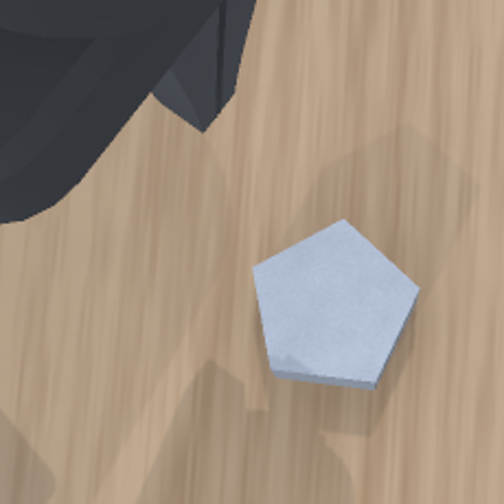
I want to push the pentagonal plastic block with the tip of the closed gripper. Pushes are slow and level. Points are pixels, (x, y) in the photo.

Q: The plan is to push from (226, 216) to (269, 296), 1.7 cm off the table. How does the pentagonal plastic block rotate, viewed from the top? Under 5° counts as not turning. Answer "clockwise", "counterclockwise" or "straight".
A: counterclockwise
